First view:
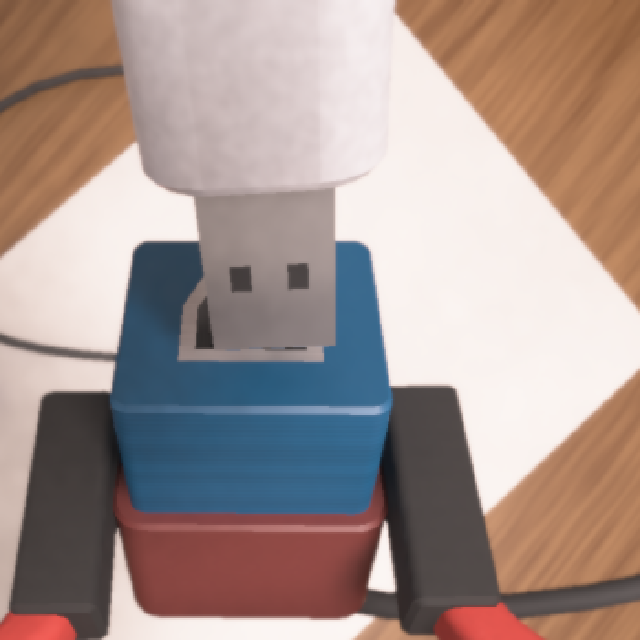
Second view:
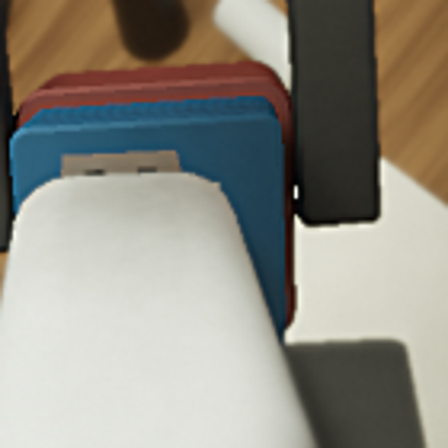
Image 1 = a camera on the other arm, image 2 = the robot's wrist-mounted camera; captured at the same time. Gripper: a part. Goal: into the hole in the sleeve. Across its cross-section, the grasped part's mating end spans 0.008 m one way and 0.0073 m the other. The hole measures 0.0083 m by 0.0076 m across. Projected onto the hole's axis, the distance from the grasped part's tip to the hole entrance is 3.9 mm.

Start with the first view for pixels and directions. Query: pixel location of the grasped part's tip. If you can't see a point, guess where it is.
[275, 317]
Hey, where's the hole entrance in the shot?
[251, 315]
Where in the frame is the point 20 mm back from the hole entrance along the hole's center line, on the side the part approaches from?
[253, 53]
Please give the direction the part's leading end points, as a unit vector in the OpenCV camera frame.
[0.09, 0.70, 0.71]
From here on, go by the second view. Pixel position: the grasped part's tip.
[121, 202]
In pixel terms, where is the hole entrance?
[150, 252]
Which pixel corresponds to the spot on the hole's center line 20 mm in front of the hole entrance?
[135, 320]
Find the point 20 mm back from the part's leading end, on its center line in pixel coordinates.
[128, 296]
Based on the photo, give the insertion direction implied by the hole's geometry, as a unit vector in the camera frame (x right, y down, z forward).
[0.08, -0.34, 0.94]
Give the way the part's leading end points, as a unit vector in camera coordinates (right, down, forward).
[-0.01, -0.44, 0.90]
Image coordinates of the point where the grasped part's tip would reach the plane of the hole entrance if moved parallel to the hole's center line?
[124, 193]
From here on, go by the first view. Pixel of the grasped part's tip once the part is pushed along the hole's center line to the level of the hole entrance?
[273, 356]
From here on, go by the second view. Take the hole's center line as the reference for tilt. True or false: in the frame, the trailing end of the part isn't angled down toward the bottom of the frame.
False
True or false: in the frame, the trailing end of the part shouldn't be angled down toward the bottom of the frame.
True
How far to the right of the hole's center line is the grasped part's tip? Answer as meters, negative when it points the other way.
-0.0020
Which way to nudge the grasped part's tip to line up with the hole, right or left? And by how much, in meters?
0.0020 m right
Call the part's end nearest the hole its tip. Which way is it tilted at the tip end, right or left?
left
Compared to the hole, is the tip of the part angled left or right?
Left.
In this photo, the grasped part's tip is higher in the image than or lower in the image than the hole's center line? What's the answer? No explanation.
Higher
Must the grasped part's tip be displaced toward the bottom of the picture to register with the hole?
Yes
